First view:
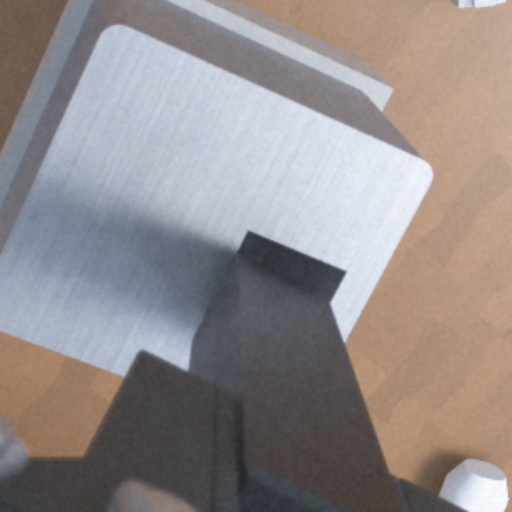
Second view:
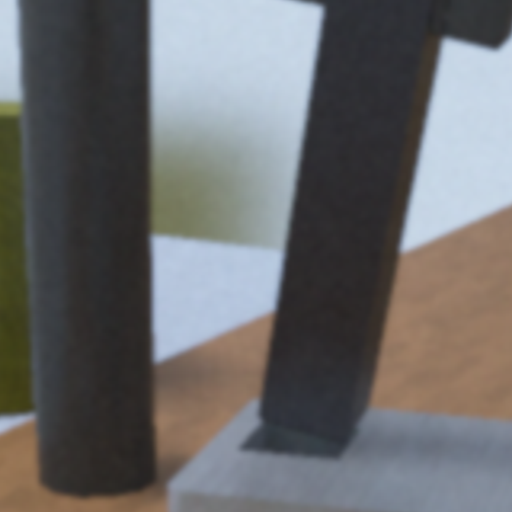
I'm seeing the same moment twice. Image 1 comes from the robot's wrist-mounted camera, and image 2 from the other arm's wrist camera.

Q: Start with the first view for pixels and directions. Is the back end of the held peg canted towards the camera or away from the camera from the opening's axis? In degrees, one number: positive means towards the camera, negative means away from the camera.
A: 12
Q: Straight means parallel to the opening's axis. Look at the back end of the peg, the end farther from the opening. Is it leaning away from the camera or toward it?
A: Toward it
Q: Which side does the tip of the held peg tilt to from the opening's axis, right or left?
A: right
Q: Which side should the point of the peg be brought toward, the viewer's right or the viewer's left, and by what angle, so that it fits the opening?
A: The viewer's left, 3°
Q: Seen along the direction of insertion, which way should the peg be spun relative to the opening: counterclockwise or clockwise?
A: It should be spun counterclockwise.
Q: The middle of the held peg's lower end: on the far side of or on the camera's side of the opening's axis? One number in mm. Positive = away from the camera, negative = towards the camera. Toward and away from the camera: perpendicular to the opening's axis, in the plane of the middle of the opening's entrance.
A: 0.6
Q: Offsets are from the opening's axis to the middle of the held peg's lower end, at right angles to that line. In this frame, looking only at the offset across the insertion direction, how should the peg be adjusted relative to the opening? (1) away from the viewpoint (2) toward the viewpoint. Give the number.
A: 2
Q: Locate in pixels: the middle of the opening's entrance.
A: (273, 298)
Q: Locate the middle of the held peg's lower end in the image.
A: (259, 317)
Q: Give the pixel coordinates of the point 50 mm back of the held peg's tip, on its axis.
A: (268, 407)
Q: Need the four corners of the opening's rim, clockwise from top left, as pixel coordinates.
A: (247, 229), (347, 271), (297, 364), (199, 326)
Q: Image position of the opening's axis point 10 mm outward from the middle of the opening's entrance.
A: (281, 321)
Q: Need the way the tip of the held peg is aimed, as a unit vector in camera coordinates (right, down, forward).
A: [-0.02, -0.13, 0.99]
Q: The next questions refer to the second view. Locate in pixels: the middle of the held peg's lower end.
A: (313, 415)
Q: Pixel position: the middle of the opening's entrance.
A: (300, 438)
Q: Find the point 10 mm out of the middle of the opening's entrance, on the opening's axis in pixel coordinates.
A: (300, 390)
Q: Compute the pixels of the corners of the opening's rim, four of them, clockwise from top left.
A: (264, 419), (361, 428), (338, 460), (235, 449)
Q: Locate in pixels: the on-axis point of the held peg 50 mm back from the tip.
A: (357, 175)
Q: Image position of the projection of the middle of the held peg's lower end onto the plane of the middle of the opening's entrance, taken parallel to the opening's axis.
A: (313, 435)
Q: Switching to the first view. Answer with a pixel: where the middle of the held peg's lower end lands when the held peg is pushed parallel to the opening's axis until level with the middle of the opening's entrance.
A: (256, 307)
